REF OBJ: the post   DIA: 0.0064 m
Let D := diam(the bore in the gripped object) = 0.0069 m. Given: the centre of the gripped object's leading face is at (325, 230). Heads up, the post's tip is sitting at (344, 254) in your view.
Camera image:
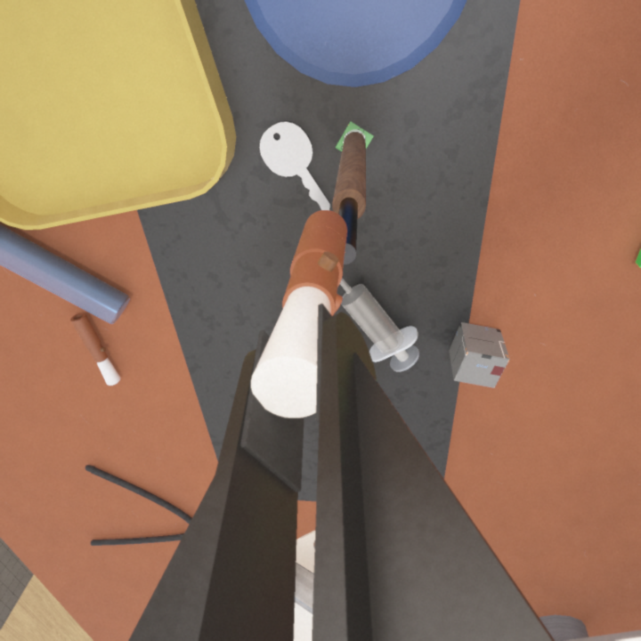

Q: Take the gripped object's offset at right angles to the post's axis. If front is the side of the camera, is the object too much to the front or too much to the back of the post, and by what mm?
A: Too much to the front, 6.8 mm.

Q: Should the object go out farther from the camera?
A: Yes

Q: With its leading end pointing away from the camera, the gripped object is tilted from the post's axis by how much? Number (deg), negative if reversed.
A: +2

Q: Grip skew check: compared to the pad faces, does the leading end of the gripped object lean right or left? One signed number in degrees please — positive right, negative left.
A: -1

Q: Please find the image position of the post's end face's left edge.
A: (333, 252)

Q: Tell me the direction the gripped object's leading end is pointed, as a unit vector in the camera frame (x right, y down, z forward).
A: [0.09, -0.51, 0.85]

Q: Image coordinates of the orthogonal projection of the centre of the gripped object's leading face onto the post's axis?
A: (344, 257)
